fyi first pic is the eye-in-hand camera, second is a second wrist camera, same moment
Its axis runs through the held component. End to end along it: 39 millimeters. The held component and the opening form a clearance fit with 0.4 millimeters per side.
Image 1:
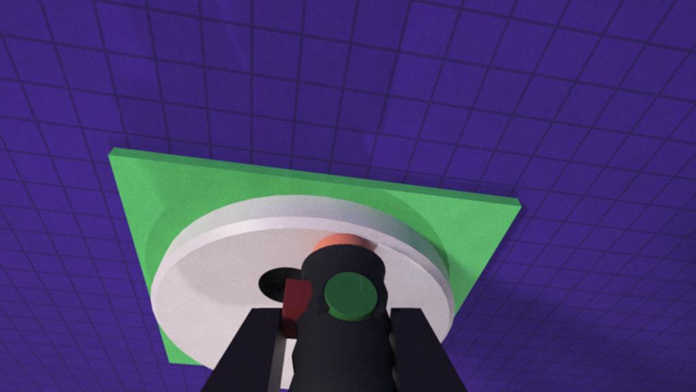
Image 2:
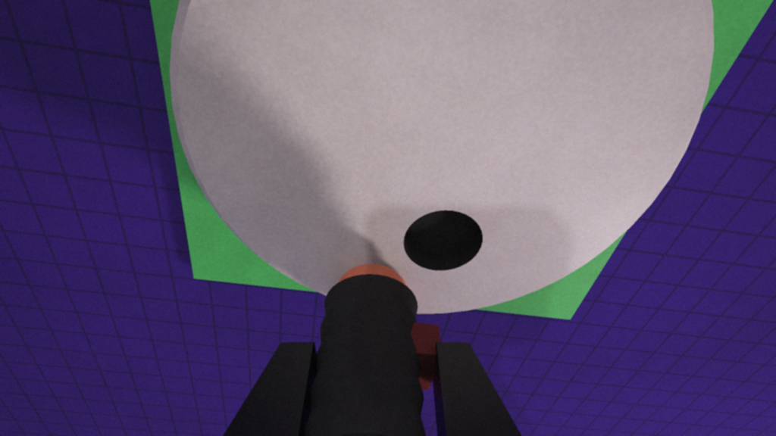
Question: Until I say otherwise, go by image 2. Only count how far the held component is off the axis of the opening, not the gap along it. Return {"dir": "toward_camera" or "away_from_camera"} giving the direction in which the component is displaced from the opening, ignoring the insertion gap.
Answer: {"dir": "away_from_camera"}
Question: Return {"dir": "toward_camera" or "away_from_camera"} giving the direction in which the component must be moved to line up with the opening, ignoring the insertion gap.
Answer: {"dir": "toward_camera"}
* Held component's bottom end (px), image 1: (343, 254)
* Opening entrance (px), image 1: (288, 286)
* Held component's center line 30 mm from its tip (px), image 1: (342, 368)
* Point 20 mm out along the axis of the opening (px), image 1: (279, 354)
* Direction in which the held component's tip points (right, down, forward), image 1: [-0.01, -0.65, 0.76]
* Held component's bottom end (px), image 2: (372, 288)
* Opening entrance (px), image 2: (442, 242)
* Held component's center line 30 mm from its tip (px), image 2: (366, 409)
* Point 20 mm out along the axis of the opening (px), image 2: (454, 314)
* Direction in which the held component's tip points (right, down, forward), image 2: [0.01, -0.60, 0.80]
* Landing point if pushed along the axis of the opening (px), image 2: (372, 287)
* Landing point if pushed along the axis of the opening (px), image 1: (343, 253)
